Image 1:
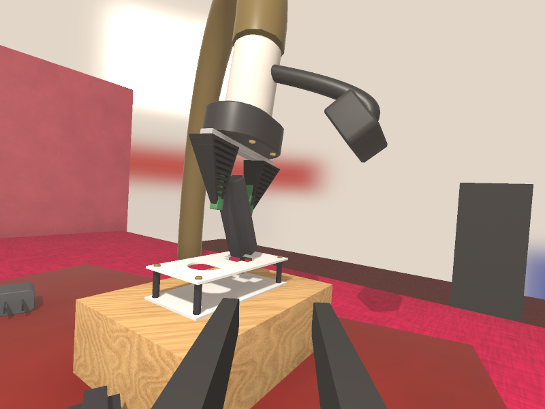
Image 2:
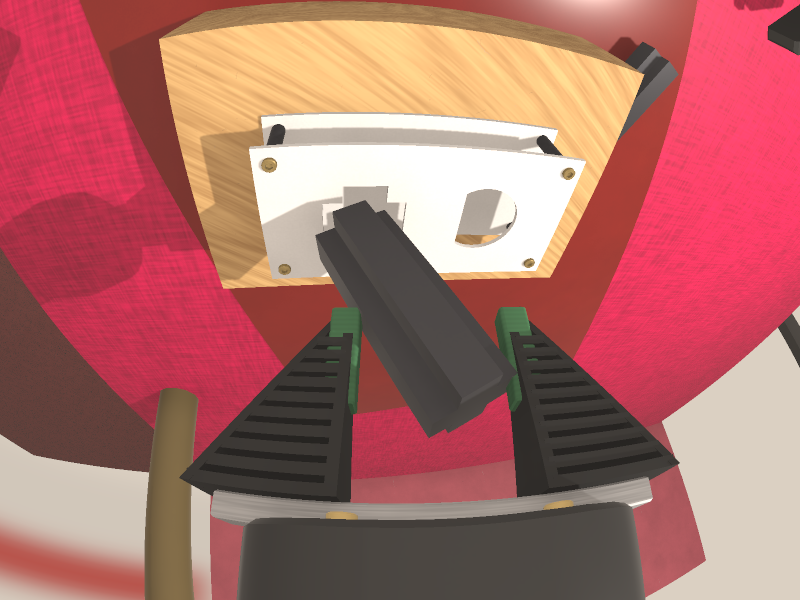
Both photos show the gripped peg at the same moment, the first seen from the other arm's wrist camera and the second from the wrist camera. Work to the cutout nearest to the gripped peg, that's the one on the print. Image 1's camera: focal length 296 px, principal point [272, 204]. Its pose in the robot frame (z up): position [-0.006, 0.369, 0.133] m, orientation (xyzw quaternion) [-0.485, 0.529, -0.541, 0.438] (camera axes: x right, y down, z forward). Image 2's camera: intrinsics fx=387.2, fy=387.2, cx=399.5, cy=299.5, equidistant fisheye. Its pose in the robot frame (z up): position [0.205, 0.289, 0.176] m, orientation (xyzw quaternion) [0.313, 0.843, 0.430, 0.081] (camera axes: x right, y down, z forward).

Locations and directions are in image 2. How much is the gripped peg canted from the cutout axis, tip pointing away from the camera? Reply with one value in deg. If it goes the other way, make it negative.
-1
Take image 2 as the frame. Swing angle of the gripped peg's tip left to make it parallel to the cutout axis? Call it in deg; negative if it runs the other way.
-22
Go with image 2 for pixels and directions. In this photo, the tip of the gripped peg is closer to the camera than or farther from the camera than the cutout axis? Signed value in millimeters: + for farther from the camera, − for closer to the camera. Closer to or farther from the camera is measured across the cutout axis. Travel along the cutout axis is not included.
0.4
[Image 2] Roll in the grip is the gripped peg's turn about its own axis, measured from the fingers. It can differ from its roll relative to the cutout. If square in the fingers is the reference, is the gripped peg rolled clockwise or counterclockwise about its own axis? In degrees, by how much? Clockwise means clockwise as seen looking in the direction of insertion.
clockwise, 1°
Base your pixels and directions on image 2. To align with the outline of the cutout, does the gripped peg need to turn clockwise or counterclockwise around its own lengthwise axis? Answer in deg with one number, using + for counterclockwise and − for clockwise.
-6
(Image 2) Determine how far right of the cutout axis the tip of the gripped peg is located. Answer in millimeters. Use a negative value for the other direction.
-4.2
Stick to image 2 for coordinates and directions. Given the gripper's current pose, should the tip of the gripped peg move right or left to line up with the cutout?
right
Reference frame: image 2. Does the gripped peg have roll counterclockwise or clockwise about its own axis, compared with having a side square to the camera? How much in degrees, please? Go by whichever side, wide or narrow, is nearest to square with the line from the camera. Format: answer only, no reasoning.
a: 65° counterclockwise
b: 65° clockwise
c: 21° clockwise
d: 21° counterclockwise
c
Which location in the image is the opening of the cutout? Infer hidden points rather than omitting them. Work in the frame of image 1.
[240, 258]
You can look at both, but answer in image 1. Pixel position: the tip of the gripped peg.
[243, 250]
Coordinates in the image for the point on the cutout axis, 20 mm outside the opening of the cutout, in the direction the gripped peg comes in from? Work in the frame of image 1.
[241, 235]
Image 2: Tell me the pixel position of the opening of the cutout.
[363, 220]
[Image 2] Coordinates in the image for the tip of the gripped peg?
[352, 234]
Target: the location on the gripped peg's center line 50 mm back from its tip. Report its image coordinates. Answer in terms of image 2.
[437, 355]
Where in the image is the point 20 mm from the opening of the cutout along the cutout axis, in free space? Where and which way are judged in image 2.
[368, 262]
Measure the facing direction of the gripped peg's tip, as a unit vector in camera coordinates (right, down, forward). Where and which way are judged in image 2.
[-0.49, -0.70, 0.52]
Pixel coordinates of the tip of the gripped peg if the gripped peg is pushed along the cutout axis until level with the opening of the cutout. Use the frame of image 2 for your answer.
[351, 222]
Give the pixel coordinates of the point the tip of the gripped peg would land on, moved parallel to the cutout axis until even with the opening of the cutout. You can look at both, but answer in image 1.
[242, 257]
